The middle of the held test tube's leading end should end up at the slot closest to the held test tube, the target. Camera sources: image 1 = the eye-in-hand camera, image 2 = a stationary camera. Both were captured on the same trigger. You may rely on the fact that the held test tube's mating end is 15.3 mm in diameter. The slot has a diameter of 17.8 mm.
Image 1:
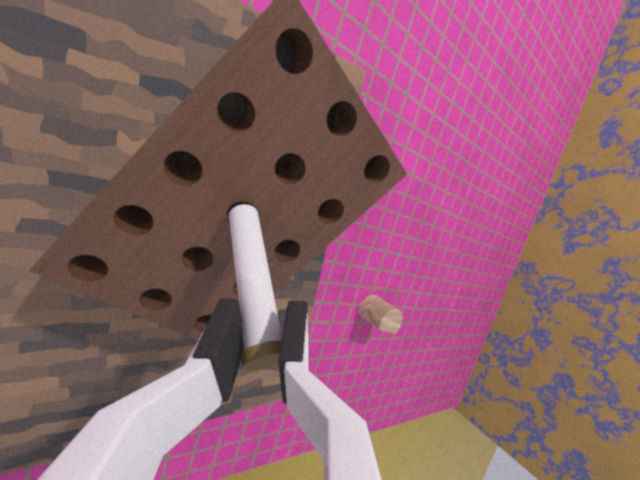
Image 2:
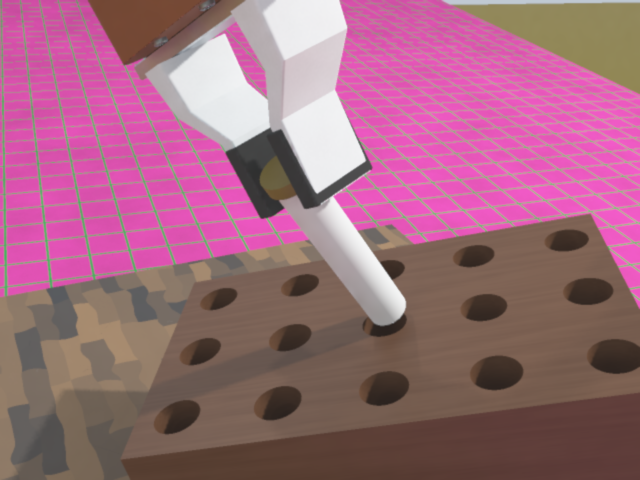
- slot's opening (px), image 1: [242, 215]
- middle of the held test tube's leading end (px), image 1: [243, 213]
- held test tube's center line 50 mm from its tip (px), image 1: [255, 291]
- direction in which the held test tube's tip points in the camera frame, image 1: [-0.27, -0.77, 0.57]
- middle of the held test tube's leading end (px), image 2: [388, 310]
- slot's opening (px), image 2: [384, 322]
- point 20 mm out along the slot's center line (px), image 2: [373, 280]
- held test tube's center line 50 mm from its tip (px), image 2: [329, 229]
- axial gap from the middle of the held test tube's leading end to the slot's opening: 4 mm
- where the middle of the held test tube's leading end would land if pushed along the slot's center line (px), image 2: [390, 318]
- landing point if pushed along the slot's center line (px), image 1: [242, 210]
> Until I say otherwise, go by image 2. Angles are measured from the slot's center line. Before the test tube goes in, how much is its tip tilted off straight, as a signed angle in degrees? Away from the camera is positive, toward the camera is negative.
+14.4°
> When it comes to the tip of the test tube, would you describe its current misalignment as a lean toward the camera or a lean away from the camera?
Away
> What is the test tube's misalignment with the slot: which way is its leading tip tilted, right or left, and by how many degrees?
Right, 15.6 degrees
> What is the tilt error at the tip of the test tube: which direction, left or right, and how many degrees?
Right, 15.6°
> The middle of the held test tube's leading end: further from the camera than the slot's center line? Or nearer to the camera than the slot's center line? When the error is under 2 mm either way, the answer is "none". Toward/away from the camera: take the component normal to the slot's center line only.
none
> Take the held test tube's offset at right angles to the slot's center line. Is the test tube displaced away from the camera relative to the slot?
Yes
